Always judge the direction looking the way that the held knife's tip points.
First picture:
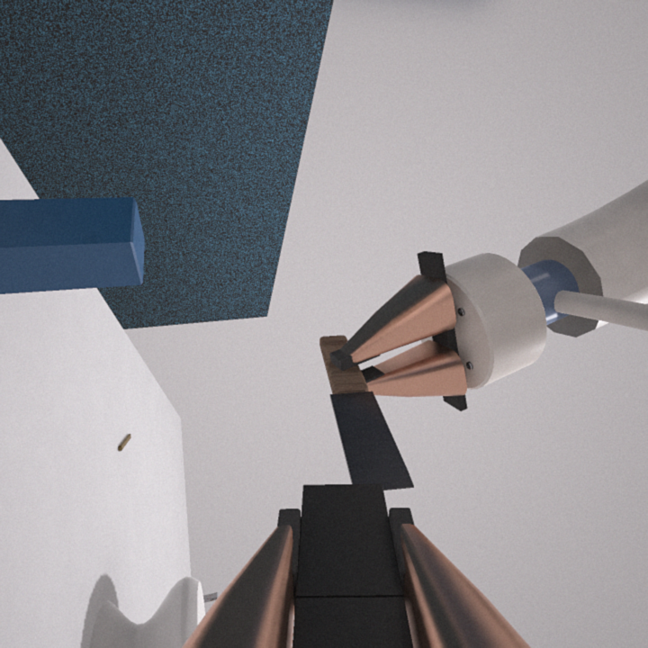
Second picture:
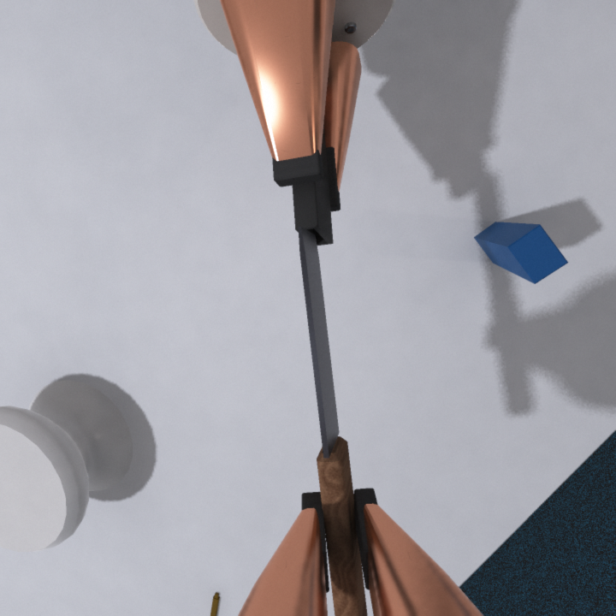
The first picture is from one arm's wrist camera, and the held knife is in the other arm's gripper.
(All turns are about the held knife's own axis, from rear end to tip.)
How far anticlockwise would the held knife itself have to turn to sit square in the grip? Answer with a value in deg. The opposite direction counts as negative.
-12
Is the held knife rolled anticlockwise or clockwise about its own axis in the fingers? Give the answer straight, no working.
Anticlockwise
